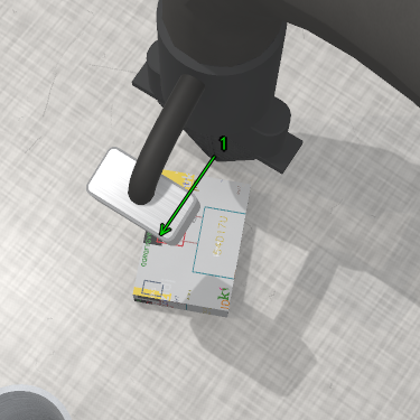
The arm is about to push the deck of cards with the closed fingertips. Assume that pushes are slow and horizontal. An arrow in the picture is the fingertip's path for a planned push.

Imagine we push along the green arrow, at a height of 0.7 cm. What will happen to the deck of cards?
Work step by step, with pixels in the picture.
The push goes from (214, 156) to (161, 234).
In the picture, it goes mostly down.
The center of mass is at (192, 242).
The push's line passes left of the center of mass.
Pushing down, left of the center of mass, turns it counterclockwise.
Answer: It slides, and turns counterclockwise by about 20° (seen from above).
